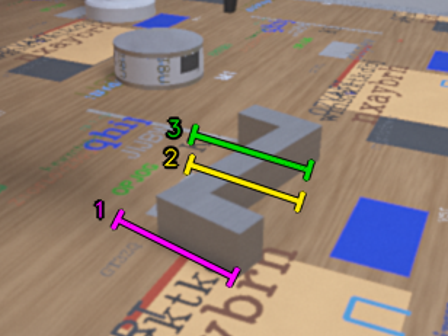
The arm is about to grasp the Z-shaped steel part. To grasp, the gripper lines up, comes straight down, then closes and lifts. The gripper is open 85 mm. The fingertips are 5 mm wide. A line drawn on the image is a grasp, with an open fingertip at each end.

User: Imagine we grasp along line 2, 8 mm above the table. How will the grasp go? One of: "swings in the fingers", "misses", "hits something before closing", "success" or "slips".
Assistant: success
